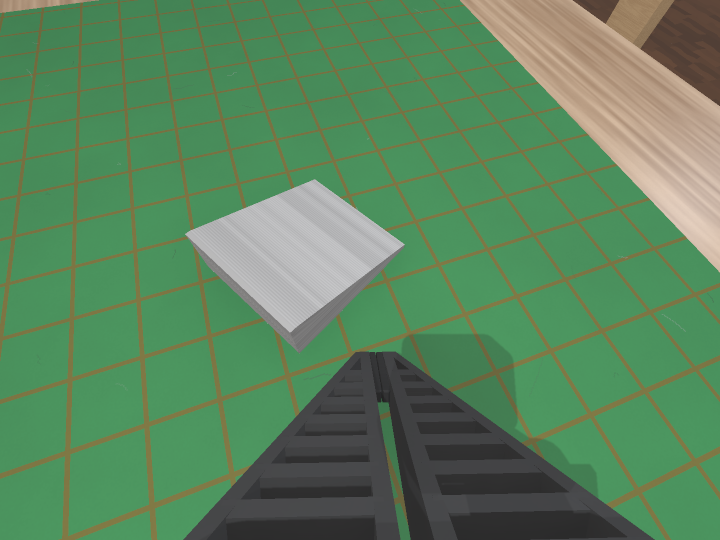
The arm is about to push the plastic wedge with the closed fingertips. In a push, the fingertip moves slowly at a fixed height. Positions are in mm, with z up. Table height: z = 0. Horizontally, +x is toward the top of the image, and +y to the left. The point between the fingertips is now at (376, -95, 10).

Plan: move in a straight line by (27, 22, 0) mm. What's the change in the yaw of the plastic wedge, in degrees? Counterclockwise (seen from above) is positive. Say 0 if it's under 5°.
0

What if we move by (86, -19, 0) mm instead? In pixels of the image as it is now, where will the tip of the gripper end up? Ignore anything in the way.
(410, 180)
